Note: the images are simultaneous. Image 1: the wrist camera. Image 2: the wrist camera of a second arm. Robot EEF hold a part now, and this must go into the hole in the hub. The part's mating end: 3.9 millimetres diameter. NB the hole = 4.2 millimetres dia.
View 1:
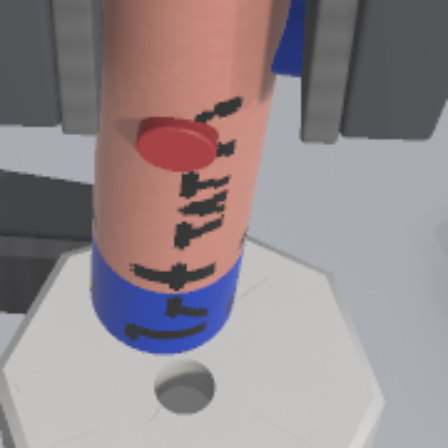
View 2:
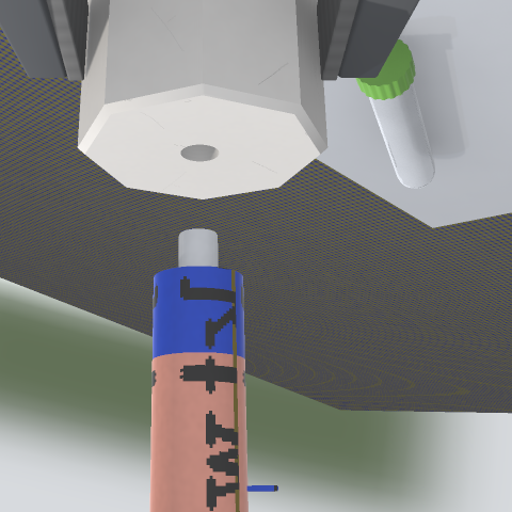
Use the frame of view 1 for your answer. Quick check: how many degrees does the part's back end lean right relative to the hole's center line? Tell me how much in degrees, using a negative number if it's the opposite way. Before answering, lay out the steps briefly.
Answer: Tip at [159, 321]
30 mm back along its center line: [189, 50]
If it were straight, that would be at [167, 51]
The difference has a component of 22.2 px right
At about 20.48 px/mm, that's 22.2 / 20.48 = 1.1 mm
Its back end leans asin(1.1 / 30) = 2° that way, so its tip points left
So: 2
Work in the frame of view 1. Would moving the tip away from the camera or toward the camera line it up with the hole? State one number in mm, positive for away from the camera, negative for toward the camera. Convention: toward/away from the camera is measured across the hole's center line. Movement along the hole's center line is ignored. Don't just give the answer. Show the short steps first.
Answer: View 1: tip at [159, 321], hole at [184, 386]
View 2: tip at [198, 234], hole at [199, 153]
Let g be the gap along the axis, d the offset away from view 1's camera, and s the offset to the right in view 1
s ≈ -1.9 mm
In view 1 it looks 4.0 mm out along the axis: 0.41 g + 0.91 d + 0.02 s = 4.0
In view 2 it looks 8.2 mm out along the axis: 0.9 g - 0.01 d + 0.43 s = 8.2
Solving: g = 10.0 mm, d = -0.1 mm
So: 0.1
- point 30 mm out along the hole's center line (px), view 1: [198, 157]
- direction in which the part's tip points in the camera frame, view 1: [-0.07, 0.37, 0.93]
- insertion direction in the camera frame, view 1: [-0.03, 0.37, 0.93]
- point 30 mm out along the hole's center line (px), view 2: [199, 442]
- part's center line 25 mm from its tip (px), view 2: [199, 498]
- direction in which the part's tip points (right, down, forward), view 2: [0.00, -0.94, 0.35]
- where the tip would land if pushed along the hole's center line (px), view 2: [198, 145]
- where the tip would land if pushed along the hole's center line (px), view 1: [157, 386]
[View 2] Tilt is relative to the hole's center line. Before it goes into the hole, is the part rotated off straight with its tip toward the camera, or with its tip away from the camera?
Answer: It's rotated with its tip toward the camera.
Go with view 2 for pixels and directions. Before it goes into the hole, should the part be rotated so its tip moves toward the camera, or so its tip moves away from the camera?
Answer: It should be rotated so its tip moves away from the camera.
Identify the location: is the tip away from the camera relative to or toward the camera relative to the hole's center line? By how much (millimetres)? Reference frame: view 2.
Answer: toward, 1.9 mm
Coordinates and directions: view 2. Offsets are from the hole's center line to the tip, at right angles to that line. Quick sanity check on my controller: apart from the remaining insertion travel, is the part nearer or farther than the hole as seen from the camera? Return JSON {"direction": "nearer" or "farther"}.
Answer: {"direction": "nearer"}
